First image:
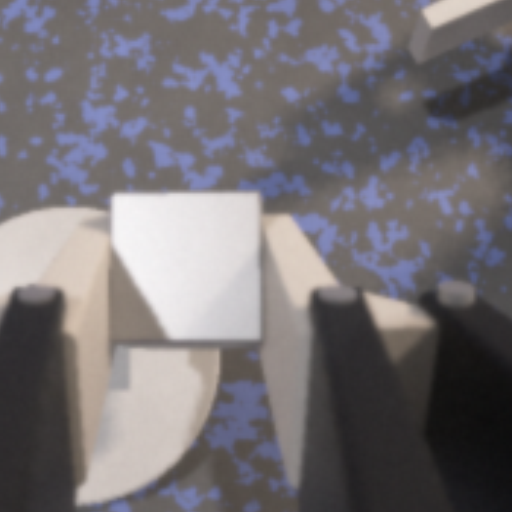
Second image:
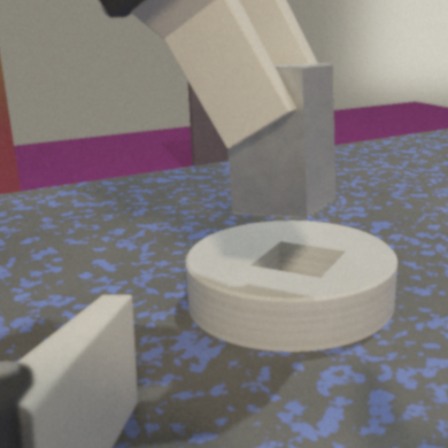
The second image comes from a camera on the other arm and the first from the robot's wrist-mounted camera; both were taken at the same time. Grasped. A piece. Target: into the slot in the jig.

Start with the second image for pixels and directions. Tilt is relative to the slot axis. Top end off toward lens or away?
away
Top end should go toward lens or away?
toward
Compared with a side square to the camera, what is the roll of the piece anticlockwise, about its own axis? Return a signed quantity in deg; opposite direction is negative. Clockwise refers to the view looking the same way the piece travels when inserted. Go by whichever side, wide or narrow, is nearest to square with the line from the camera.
-24.4
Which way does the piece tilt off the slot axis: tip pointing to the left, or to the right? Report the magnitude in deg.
2.5° right
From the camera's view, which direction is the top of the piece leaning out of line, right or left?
Left
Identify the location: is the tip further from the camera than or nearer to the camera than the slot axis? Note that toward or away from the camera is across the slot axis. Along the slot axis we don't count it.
nearer
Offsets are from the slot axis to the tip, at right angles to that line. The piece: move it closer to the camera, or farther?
Farther
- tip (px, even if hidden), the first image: [191, 292]
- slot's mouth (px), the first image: [77, 336]
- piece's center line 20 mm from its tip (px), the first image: [189, 282]
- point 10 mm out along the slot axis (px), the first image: [72, 332]
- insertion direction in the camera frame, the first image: [-0.02, 0.35, 0.94]
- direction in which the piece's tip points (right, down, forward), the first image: [0.03, 0.29, 0.96]
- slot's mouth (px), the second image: [299, 258]
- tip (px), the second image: [285, 207]
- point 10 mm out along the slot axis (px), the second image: [299, 233]
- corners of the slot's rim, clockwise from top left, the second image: [249, 265], [280, 241], [346, 251], [320, 277]
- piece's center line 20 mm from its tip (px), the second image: [282, 143]
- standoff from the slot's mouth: 29.3 mm
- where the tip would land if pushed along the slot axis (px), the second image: [285, 291]
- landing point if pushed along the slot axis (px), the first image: [188, 311]
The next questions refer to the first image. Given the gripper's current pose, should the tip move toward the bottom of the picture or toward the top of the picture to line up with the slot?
down
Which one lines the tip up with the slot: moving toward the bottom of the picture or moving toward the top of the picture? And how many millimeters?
7.1 mm down
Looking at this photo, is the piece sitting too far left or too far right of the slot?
It's sitting too far right.
